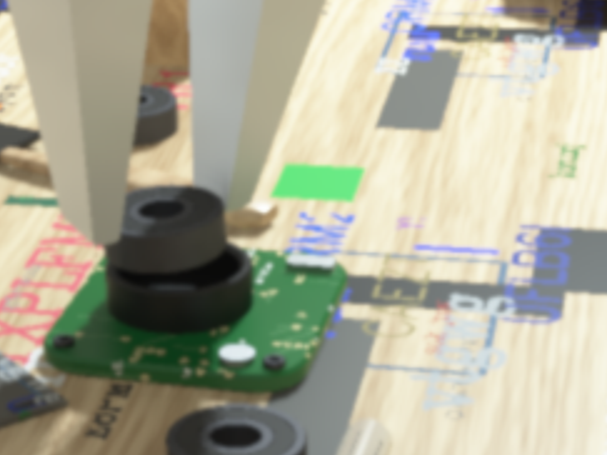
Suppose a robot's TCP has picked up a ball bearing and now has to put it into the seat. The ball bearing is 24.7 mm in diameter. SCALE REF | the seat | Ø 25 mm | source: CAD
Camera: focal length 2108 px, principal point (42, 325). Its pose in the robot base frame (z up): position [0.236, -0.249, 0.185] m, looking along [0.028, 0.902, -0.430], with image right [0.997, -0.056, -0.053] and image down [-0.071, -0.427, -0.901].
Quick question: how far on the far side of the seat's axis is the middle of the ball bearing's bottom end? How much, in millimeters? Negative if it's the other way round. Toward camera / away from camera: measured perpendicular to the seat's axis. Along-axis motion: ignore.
-2.9

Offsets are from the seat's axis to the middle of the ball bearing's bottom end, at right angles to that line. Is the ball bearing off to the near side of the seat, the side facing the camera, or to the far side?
near

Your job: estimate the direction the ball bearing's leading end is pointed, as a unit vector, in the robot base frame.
[0.07, 0.02, -1.00]

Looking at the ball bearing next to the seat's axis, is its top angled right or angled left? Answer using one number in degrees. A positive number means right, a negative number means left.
-4

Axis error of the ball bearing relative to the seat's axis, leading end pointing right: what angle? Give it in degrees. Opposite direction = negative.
4

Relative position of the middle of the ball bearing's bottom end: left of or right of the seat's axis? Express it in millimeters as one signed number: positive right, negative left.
-2.6

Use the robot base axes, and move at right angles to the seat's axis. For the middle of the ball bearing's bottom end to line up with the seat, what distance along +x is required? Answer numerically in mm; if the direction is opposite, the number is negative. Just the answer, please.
2.9

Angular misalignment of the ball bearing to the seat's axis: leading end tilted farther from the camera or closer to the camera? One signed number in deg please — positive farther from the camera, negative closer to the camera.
2
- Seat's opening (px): (178, 262)
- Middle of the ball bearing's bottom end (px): (165, 245)
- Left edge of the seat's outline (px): (116, 264)
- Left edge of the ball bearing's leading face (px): (103, 250)
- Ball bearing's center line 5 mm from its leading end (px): (162, 222)
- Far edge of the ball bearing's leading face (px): (164, 219)
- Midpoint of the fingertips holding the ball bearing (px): (156, 216)
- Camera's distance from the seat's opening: 42.5 cm
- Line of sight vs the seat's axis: 66 degrees
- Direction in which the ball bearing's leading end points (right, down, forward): [0.12, 0.88, 0.45]
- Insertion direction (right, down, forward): [0.05, 0.90, 0.43]
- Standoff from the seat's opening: 5.1 mm
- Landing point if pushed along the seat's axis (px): (165, 268)
